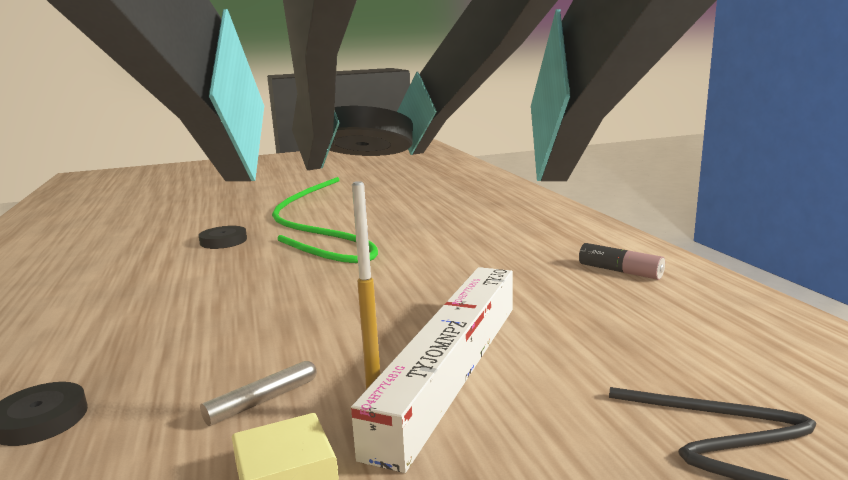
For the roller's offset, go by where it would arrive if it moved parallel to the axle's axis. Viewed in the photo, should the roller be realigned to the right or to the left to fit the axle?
Left
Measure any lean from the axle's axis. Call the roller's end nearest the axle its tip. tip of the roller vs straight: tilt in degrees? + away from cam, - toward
-24.2°
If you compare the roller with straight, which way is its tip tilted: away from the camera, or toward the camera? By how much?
Toward the camera, 24.2 degrees
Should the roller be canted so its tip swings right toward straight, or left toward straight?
Right
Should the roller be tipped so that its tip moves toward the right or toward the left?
Its tip should move toward the right.
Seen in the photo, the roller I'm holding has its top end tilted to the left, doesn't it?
No
